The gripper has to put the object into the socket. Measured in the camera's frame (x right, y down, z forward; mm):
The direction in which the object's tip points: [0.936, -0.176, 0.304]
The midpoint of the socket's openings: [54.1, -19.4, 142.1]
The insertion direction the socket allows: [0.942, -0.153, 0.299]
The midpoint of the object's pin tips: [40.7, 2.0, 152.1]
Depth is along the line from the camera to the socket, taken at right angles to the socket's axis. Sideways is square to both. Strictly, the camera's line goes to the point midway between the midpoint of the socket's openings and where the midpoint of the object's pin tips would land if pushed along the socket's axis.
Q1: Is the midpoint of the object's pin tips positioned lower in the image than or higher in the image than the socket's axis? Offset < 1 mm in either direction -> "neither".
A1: Lower
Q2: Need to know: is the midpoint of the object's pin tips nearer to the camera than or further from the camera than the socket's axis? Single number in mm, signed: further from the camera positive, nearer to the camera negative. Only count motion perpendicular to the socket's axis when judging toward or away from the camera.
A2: 14.3
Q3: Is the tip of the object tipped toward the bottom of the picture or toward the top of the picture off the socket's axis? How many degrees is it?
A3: 1° up
